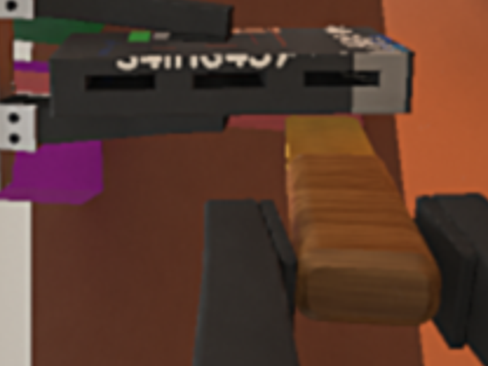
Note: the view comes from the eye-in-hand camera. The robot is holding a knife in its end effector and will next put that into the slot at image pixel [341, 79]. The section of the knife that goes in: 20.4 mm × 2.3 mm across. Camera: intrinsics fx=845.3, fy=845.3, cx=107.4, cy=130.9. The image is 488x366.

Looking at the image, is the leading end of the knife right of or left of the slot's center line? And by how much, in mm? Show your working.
Leading end at [319, 117], slot at [341, 79]
Gap along the axis ≈ 16.2 mm
Pushed straight in, it lands at [311, 106]
Its miss has a component of 28.3 px left
Scale that way ≈ 3.22 px/mm
Offset = 28.3 / 3.22 = 8.8 mm
=> left, 8.8 mm
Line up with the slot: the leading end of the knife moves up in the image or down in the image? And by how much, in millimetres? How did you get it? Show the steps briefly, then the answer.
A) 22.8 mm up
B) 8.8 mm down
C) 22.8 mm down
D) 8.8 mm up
Leading end at [319, 117], slot at [341, 79]
Gap along the axis ≈ 16.2 mm
Pushed straight in, it lands at [311, 106]
Its miss has a component of 27.5 px down in the image
Scale that way ≈ 3.11 px/mm
Offset = 27.5 / 3.11 = 8.8 mm
=> D
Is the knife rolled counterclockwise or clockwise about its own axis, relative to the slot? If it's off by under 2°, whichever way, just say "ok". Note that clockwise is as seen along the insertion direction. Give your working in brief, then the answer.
Across its leading end, its midline runs from [292, 117] to [347, 118]
Matched to the slot, that would run from [292, 117] to [347, 118]
So it's rolled about 0°
=> ok
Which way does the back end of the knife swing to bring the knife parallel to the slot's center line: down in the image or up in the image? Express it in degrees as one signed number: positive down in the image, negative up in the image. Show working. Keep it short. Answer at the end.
Leading end at [319, 117]
50 mm back along its center line: [330, 155]
If it were straight, that would be at [353, 164]
The difference has a component of 7.7 px up in the image
At about 3.99 px/mm, that's 7.7 / 3.99 = 1.9 mm
Its back end leans asin(1.9 / 50) = 2° that way, so its leading end points down in the image
=> 2
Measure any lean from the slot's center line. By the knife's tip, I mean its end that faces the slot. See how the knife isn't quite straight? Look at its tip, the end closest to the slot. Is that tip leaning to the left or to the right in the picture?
Right
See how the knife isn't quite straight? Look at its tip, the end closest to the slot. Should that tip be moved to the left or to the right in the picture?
Left
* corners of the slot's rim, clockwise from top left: [304, 71], [379, 70], [378, 86], [303, 87]
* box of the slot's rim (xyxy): [303, 70, 379, 87]
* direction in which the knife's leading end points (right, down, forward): [0.19, -0.20, 0.96]
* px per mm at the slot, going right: 3.2
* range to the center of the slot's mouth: 27.6 cm
